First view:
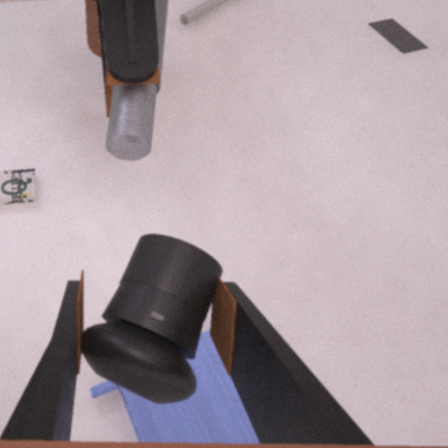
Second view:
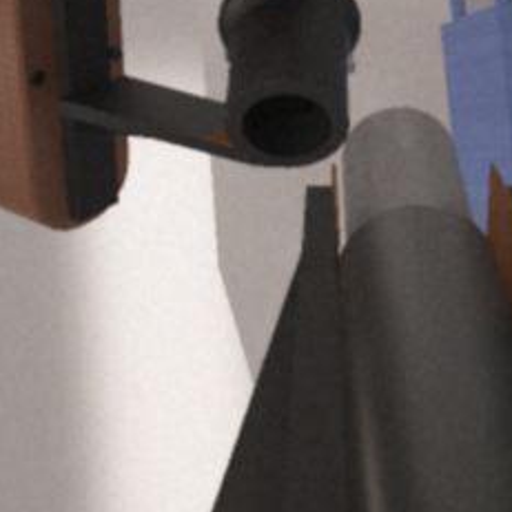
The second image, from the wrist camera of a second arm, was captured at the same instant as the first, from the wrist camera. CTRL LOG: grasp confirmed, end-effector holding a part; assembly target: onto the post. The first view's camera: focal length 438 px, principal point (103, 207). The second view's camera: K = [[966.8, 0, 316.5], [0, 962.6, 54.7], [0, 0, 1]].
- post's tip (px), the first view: (127, 151)
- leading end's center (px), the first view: (179, 255)
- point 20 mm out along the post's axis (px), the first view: (122, 192)
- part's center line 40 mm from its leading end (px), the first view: (134, 366)
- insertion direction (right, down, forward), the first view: [0.12, -0.91, 0.39]
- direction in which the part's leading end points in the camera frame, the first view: [0.42, -0.84, 0.36]
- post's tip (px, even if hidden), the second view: (397, 151)
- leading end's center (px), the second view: (286, 126)
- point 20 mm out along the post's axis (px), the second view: (389, 103)
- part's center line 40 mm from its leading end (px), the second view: (289, 22)
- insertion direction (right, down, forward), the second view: [0.00, 0.40, -0.92]
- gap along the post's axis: 52 mm
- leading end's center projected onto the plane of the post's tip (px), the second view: (278, 253)
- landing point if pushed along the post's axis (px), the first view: (187, 129)
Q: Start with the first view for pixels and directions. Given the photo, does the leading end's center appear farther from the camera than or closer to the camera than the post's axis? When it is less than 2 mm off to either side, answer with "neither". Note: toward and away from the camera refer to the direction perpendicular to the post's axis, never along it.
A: closer
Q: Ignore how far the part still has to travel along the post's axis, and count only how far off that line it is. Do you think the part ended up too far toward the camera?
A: Yes
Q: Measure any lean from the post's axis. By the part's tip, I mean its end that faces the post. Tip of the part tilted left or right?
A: Right
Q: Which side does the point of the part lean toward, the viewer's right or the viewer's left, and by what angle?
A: The viewer's right, 17.5°
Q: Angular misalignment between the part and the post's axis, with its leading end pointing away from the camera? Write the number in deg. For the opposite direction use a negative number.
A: 1.2
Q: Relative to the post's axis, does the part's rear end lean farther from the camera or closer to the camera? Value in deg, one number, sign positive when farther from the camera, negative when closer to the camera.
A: -1.2
